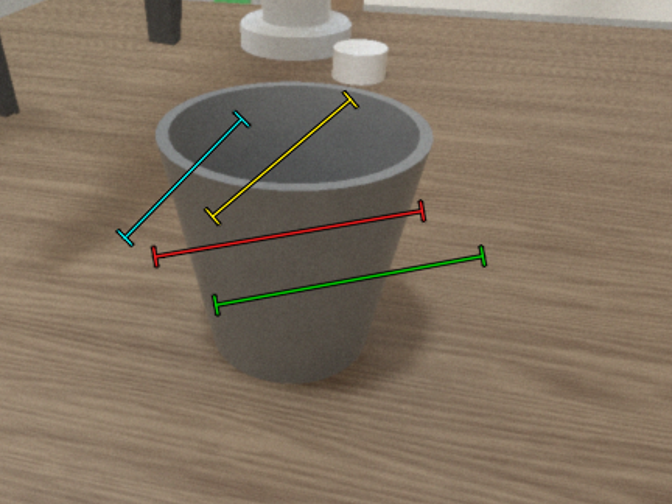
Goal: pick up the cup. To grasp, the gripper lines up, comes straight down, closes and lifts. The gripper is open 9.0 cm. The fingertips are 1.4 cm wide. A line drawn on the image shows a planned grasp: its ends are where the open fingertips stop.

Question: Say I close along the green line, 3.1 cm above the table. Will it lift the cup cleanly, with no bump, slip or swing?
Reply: No
